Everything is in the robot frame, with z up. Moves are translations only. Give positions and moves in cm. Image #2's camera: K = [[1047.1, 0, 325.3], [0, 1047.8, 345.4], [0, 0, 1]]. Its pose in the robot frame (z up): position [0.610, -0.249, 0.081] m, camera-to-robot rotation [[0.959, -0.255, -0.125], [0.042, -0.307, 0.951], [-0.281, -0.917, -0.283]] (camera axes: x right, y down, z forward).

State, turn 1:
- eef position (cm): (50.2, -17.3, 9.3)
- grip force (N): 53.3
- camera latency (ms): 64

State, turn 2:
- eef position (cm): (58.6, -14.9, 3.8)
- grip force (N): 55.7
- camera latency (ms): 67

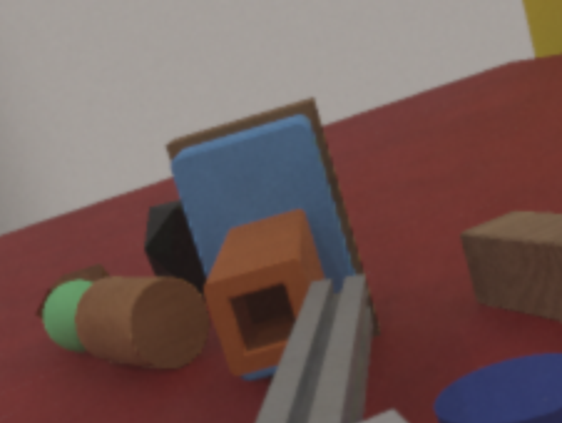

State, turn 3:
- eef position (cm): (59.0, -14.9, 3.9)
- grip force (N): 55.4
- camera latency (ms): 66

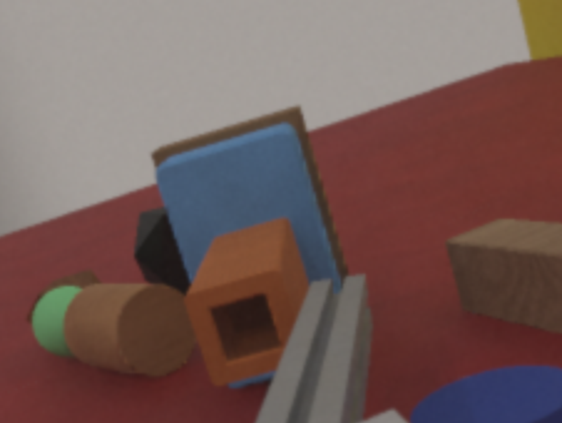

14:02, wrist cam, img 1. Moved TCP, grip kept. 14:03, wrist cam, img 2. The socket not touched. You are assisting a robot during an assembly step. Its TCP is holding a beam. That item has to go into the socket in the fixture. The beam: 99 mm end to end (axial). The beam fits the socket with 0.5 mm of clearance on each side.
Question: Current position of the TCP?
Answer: (59.0, -14.9, 3.9)
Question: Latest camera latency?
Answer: 66 ms
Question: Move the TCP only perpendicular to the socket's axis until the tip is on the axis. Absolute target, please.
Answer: (57.1, -15.0, 3.9)
